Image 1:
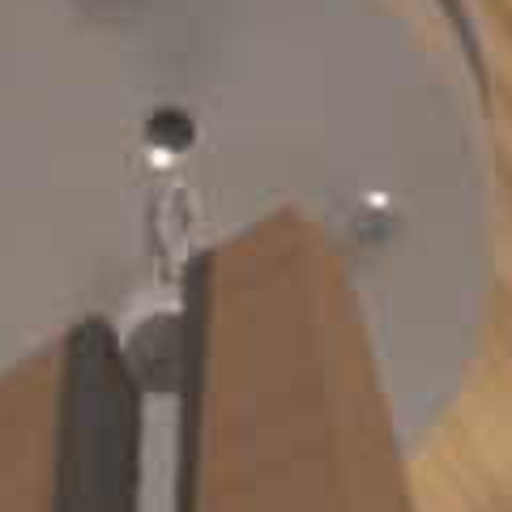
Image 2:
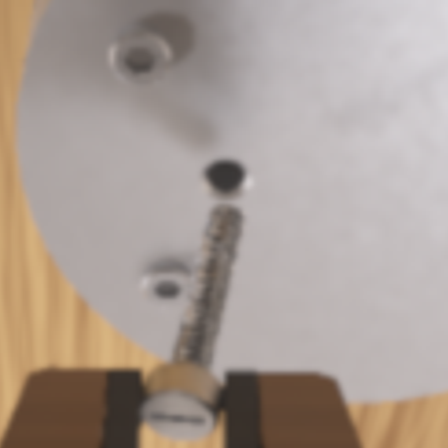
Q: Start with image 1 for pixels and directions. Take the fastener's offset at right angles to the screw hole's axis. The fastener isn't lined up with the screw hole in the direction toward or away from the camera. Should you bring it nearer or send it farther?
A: Nearer
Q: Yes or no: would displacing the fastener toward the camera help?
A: Yes
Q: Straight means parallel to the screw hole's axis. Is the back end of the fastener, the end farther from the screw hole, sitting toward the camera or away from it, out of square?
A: Toward the camera
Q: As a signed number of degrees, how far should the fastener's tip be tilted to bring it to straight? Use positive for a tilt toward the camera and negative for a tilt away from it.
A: +11°
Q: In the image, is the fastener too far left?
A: No
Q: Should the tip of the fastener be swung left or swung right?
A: It should be swung right.
